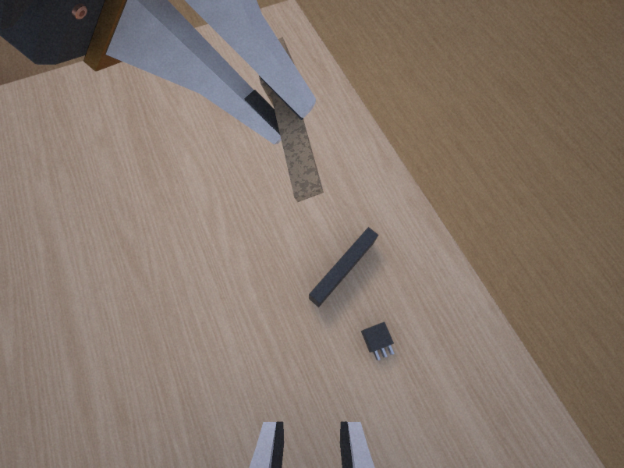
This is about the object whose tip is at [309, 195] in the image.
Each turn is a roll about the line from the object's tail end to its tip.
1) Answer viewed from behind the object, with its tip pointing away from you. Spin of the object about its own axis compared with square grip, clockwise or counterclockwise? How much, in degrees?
28° counterclockwise

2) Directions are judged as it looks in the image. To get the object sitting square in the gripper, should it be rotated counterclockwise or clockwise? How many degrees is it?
28° counterclockwise

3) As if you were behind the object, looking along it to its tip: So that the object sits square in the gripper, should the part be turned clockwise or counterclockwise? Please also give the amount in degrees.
28° clockwise

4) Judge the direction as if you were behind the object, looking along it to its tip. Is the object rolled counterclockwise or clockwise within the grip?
Counterclockwise
